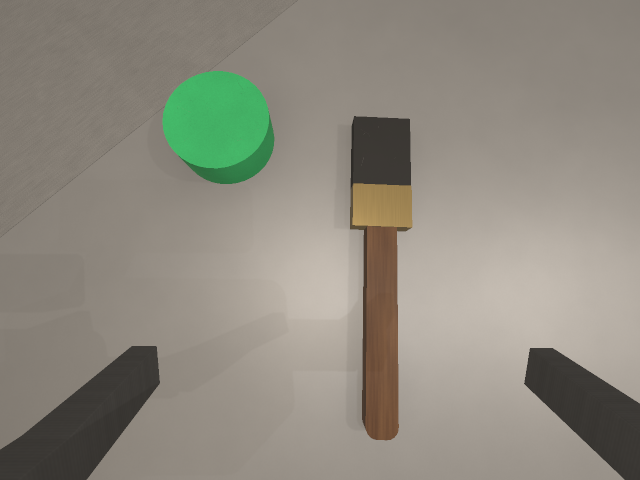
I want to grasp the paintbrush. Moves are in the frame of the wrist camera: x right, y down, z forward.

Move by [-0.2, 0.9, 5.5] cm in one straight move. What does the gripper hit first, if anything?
Nothing
